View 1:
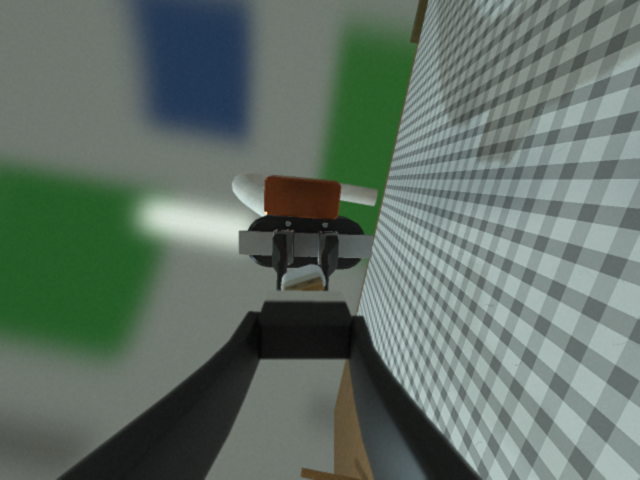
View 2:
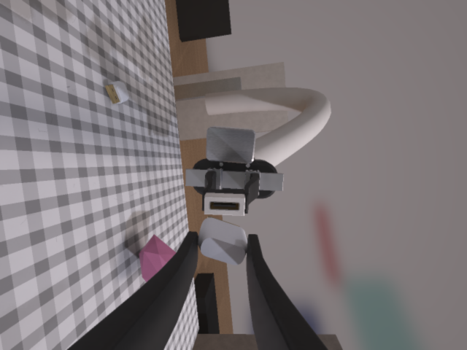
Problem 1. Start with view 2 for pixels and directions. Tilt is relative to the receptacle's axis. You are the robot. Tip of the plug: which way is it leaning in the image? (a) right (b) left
b
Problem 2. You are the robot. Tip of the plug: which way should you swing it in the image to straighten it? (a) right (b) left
a
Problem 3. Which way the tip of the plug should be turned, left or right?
It should be turned to the right.
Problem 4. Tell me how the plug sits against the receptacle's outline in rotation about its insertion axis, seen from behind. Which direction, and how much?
Clockwise, 18 degrees
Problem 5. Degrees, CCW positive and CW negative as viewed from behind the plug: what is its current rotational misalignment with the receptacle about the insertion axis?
-18°
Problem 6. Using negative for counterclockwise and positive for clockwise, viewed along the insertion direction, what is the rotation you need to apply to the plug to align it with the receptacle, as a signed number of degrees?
-18°
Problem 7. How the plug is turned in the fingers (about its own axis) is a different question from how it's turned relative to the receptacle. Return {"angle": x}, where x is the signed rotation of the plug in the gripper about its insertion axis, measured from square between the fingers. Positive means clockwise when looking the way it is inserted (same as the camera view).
{"angle": 18}
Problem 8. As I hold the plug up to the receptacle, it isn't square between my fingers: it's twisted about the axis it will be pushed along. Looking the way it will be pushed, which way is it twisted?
Clockwise
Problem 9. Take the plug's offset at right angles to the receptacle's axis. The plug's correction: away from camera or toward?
Toward the camera.
